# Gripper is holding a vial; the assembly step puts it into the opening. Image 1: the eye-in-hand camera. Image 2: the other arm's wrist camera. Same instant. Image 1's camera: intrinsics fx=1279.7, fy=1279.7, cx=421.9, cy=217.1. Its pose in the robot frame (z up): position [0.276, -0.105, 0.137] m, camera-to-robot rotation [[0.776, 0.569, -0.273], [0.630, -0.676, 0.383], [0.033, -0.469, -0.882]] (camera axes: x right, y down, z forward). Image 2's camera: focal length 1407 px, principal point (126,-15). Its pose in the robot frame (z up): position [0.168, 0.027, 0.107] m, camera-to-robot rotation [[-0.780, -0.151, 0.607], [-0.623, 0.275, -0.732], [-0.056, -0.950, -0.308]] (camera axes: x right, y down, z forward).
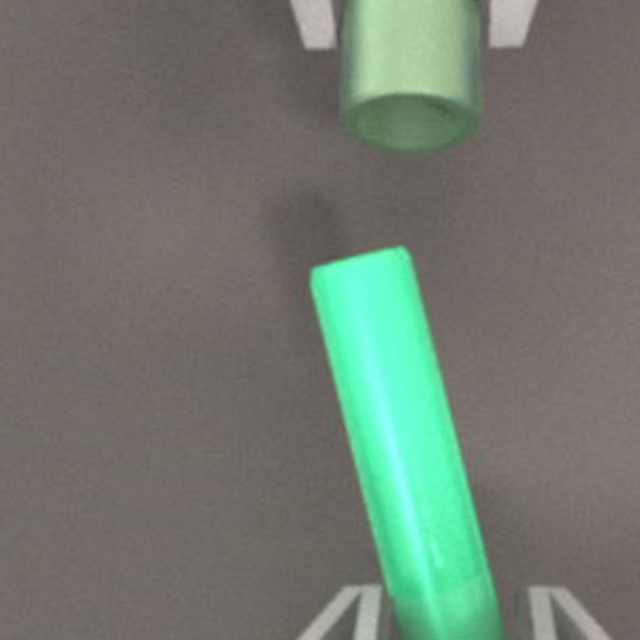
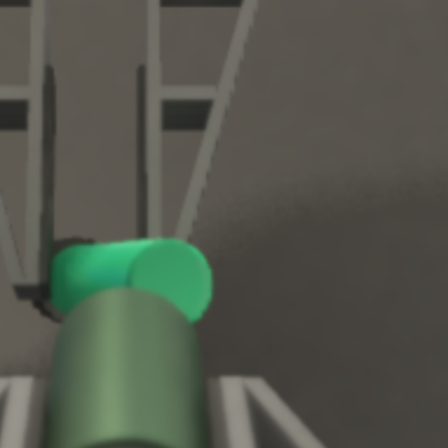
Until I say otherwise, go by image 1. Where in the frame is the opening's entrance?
(410,125)
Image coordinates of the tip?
(357,258)
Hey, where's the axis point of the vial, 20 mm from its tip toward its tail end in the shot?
(413,482)
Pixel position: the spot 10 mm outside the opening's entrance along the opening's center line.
(408,226)
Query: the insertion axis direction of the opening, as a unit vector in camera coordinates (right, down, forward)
[0.01, -0.91, 0.40]
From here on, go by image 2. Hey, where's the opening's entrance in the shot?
(126,352)
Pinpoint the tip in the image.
(171,285)
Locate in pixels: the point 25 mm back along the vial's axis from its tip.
(112,282)
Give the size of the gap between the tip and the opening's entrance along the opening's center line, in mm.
13.1
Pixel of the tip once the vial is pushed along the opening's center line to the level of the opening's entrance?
(176,351)
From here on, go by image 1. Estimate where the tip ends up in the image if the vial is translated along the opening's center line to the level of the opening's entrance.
(361,124)
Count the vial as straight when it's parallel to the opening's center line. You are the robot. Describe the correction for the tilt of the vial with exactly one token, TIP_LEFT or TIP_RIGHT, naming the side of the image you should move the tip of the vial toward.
TIP_RIGHT
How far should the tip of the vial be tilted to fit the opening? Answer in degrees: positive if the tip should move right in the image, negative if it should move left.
+15°
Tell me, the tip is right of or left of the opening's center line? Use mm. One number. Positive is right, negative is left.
-4.4
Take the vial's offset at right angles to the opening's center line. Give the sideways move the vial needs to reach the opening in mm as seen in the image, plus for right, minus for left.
+4.4 mm
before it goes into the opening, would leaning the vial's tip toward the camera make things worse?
yes
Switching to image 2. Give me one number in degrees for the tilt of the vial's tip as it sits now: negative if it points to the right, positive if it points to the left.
-15°
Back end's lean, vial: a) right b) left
b
